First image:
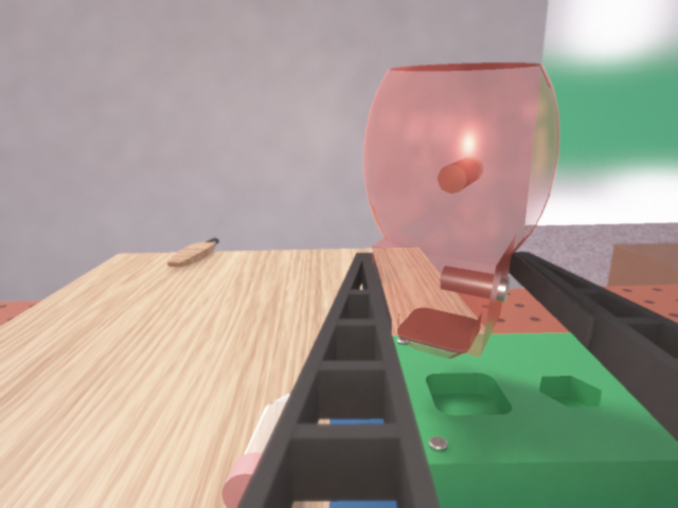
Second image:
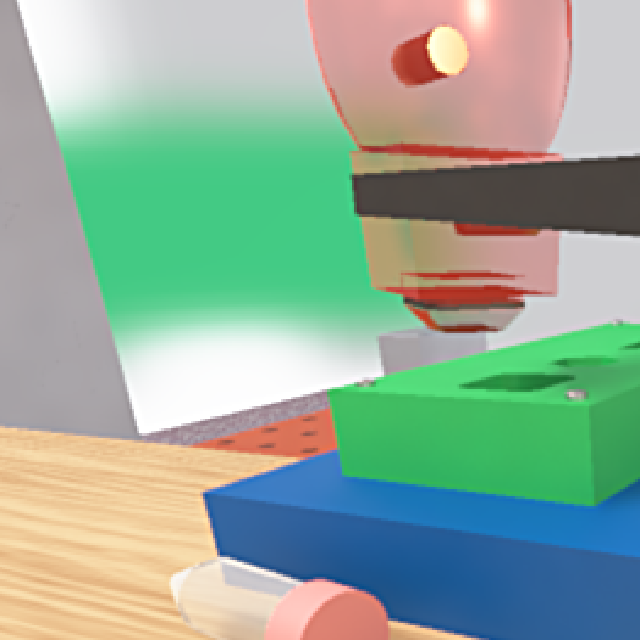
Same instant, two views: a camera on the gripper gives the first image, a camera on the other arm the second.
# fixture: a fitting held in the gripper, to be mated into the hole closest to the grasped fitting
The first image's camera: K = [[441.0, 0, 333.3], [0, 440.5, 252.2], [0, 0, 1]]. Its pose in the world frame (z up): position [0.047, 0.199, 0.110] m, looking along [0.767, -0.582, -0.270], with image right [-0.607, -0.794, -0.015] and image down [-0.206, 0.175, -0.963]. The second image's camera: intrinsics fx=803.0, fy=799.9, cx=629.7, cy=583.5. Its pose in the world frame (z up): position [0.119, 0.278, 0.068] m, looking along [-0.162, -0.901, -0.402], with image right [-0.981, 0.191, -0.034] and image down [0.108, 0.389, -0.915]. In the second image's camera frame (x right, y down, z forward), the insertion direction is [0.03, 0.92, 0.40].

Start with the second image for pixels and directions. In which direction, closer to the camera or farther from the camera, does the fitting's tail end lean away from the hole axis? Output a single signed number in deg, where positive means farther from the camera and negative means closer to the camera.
-1
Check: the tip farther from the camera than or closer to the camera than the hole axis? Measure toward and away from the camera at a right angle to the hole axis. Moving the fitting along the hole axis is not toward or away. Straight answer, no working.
Closer
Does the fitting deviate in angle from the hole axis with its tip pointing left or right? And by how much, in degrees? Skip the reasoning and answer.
Left, 3°
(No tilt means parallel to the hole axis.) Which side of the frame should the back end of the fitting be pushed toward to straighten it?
Left
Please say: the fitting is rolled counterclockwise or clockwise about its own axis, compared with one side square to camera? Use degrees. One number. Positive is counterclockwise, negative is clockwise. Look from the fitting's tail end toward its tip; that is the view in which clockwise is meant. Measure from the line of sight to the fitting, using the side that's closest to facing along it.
23
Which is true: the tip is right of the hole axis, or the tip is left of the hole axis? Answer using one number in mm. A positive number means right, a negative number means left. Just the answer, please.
-10
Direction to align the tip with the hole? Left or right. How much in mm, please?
Right, 10 mm
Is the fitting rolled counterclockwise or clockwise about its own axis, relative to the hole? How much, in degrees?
Clockwise, 30°
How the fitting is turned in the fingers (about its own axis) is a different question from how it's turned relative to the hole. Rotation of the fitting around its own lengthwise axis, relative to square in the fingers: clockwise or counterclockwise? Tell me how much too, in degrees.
Clockwise, 30°
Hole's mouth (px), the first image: (466, 392)
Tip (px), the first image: (438, 344)
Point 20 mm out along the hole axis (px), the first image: (471, 325)
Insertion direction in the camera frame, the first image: [0.01, 0.96, 0.27]
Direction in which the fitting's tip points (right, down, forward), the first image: [0.00, 0.95, 0.32]
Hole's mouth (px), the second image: (518, 381)
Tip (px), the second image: (465, 329)
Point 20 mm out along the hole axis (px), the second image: (509, 279)
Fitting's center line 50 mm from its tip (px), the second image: (447, 29)
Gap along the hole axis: 11 mm
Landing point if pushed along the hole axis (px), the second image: (471, 385)
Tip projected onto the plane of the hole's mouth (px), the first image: (436, 379)
